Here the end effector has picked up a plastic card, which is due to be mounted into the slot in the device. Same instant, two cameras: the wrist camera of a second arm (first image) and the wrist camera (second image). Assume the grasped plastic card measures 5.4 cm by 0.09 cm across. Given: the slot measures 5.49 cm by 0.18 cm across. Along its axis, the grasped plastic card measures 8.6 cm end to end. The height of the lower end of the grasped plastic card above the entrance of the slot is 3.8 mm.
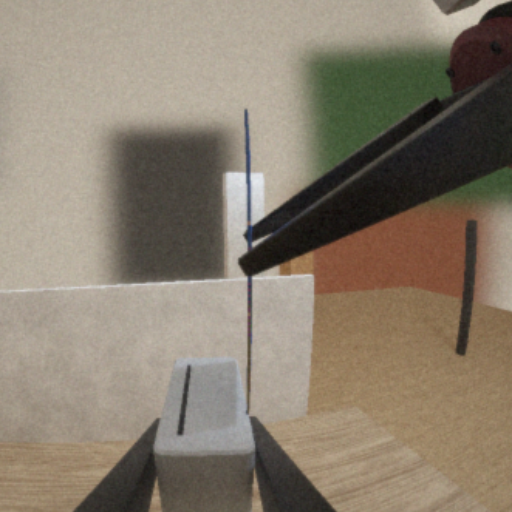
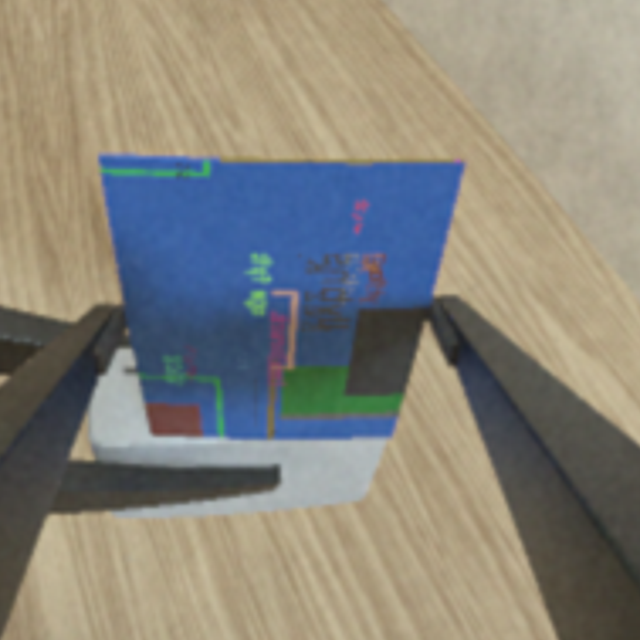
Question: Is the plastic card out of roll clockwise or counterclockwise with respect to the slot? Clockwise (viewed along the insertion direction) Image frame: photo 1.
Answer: clockwise

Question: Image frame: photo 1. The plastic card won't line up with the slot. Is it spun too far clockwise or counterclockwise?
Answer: It's spun 7° too far clockwise.

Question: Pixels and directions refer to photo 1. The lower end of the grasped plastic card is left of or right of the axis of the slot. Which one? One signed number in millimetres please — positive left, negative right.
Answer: -23

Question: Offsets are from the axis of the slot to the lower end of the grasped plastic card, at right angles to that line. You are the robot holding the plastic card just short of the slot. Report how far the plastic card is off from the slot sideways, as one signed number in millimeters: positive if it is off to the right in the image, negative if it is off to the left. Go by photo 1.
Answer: +23 mm

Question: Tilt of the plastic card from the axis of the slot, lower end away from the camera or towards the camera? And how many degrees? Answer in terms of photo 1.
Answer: 2° away

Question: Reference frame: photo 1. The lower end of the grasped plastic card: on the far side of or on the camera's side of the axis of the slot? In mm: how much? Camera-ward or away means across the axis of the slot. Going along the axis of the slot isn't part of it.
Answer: 6 mm to the far side

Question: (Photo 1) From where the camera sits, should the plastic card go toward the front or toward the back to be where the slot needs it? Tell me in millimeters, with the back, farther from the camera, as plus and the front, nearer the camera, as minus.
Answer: -6 mm
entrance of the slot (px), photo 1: (185, 393)
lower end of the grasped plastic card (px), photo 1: (249, 375)
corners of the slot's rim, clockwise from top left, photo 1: (187, 364), (191, 364), (183, 434), (176, 434)
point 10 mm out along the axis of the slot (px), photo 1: (184, 367)
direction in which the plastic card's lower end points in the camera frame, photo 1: [0.02, 0.98, 0.17]
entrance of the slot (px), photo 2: (236, 366)
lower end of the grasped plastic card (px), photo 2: (271, 438)
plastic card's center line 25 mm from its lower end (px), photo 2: (274, 382)
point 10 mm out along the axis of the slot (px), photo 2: (237, 343)
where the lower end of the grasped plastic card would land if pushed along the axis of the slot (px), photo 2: (270, 446)
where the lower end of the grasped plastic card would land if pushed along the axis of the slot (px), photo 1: (249, 384)

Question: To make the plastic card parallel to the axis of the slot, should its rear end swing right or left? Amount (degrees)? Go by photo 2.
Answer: 2° right

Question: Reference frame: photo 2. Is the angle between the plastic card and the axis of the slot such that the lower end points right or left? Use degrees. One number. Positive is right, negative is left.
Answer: 2
